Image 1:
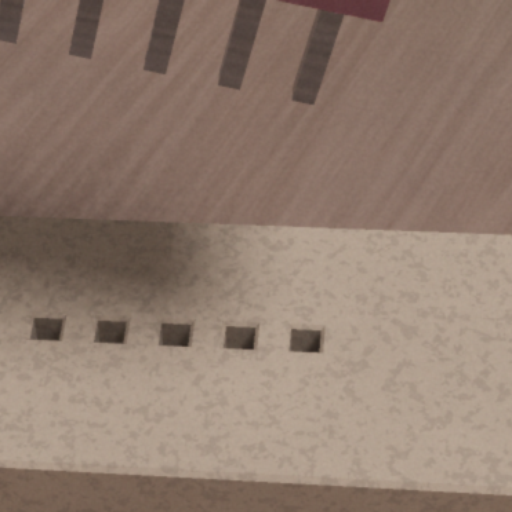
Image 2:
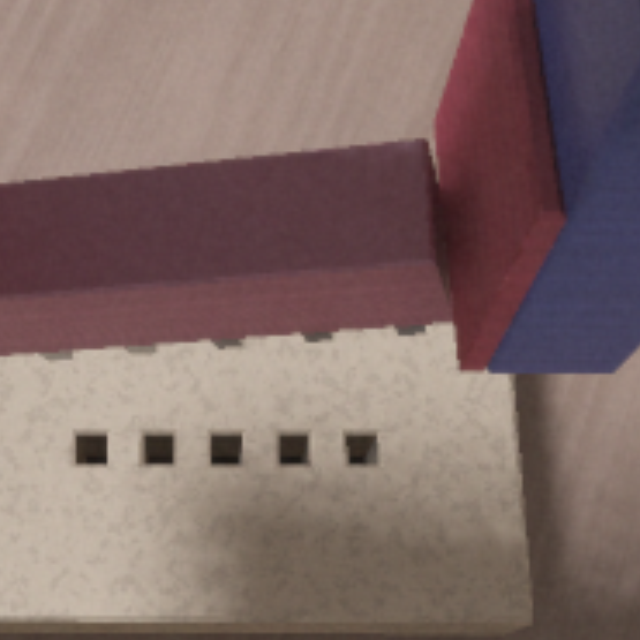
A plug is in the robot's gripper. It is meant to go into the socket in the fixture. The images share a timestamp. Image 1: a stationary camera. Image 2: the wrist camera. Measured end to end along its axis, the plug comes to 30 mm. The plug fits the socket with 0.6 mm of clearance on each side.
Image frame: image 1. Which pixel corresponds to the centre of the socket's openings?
x=174, y=332
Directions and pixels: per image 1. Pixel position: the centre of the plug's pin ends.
x=155, y=64
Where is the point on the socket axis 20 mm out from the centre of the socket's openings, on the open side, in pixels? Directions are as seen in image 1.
x=167, y=216
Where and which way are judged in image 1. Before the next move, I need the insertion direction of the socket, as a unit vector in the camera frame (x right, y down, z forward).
[0.07, 0.64, 0.77]
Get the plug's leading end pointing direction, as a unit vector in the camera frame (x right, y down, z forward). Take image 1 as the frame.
[-0.16, 0.62, 0.77]
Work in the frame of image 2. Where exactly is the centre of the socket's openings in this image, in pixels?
x=226, y=448
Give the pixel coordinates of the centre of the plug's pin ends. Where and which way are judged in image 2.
x=230, y=334
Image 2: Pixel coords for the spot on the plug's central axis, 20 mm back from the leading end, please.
x=172, y=269
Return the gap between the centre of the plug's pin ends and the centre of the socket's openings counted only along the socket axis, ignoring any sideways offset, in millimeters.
44.0 mm
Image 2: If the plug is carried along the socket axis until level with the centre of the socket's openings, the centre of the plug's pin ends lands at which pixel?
x=226, y=436
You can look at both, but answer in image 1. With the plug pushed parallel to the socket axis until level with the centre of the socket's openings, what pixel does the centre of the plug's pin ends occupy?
x=172, y=341
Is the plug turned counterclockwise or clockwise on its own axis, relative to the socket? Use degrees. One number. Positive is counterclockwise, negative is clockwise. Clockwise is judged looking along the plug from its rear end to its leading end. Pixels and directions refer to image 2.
0
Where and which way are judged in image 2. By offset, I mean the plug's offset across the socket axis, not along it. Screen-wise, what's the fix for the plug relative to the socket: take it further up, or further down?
Take it further down on the screen.
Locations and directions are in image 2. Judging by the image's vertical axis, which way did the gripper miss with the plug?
Up
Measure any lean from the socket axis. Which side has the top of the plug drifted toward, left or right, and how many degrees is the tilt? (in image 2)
Left, 13°
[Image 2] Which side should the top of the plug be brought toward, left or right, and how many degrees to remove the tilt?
Right, 13°
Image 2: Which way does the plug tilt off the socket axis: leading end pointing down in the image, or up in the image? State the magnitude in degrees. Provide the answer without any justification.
Up, 1 deg
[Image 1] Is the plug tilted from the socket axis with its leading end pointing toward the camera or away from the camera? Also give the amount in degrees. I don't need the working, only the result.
Away, 1 deg
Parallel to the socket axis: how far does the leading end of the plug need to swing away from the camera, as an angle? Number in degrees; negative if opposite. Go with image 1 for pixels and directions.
-1
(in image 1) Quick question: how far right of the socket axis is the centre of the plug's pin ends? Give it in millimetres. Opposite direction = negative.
-0.3
